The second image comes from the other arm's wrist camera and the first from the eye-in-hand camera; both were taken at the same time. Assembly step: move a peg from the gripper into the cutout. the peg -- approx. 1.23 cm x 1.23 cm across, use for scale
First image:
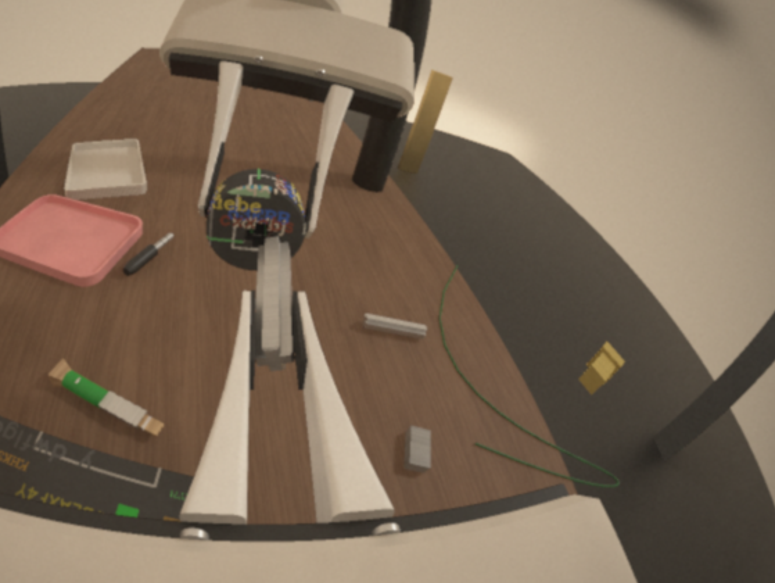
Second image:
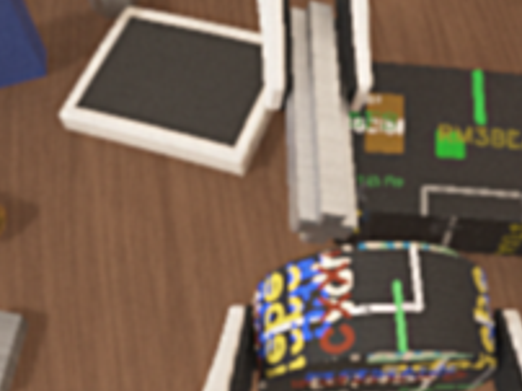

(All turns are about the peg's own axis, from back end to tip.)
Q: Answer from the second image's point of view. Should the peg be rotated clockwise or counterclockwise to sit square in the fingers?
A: counterclockwise
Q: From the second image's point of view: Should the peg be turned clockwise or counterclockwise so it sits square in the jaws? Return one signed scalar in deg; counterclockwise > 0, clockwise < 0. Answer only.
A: 13
